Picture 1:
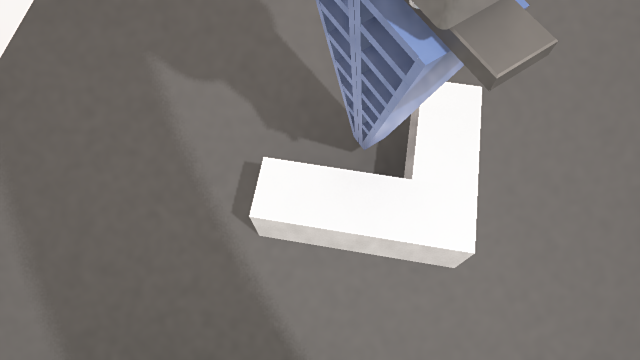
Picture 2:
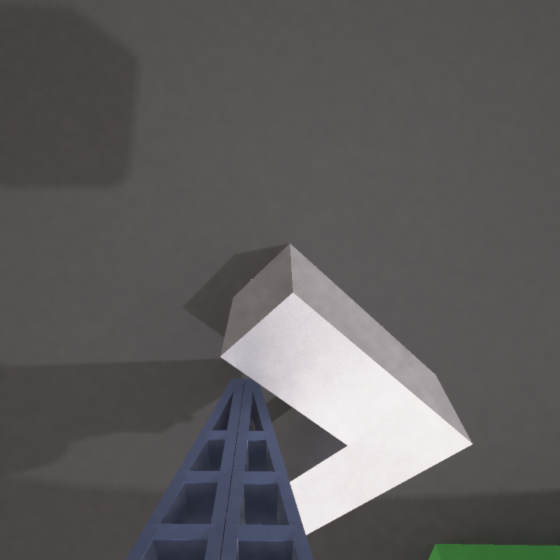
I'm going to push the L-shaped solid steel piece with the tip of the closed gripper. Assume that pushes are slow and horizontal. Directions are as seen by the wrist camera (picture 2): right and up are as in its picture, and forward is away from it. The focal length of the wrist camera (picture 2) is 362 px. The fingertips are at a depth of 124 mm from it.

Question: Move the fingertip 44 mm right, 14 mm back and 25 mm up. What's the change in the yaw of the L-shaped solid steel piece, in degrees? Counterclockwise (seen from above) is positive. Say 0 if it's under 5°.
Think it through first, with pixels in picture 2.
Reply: The push goes from (245, 391) to (384, 323).
In picture 2, it goes mostly right.
The center of mass is at (325, 416). Projected to the push's height, it's at (324, 409).
The push's line passes above the center of mass.
Pushing right, above the center of mass, turns it clockwise.
Answer: -42
